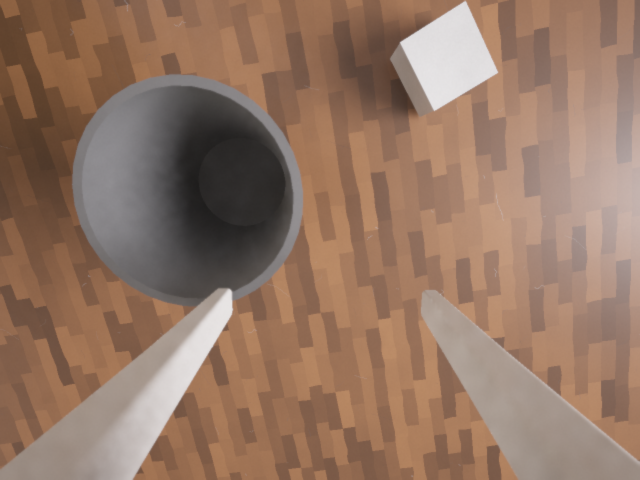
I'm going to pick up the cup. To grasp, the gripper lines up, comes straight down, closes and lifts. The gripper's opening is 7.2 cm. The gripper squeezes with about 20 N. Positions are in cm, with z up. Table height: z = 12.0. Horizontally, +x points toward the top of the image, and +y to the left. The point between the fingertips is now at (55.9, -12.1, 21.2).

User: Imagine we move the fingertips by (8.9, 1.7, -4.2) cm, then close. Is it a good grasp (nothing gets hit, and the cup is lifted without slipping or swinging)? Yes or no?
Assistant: No

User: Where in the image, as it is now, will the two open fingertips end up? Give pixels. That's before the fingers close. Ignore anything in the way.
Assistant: (207, 74) and (370, 73)

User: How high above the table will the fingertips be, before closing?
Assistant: 5.0 cm
